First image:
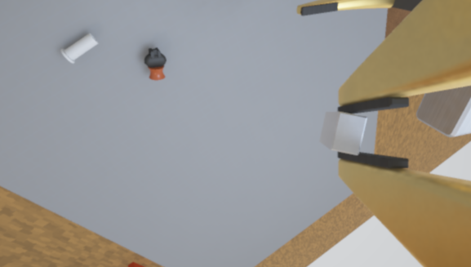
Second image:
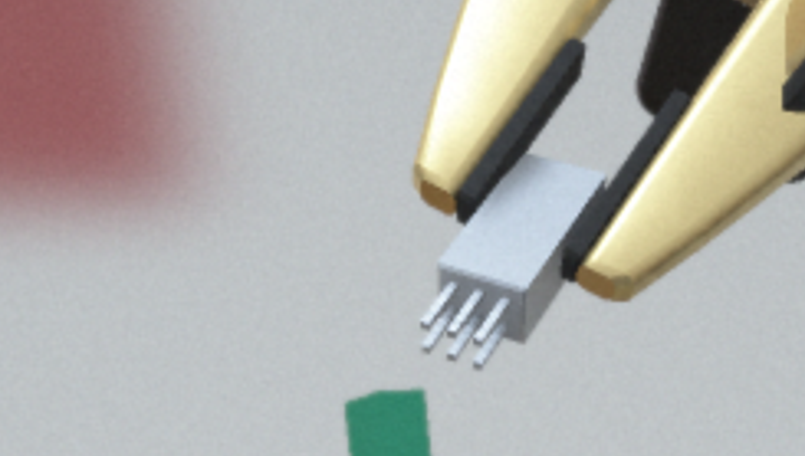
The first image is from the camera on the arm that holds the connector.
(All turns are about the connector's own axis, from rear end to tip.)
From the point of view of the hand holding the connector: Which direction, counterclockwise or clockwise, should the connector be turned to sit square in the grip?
Counterclockwise
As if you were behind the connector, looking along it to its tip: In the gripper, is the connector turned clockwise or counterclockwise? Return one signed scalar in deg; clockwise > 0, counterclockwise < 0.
11.2
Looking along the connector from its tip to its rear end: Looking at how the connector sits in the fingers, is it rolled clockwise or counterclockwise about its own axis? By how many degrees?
Counterclockwise, 11.2°
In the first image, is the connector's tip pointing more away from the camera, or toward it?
Away
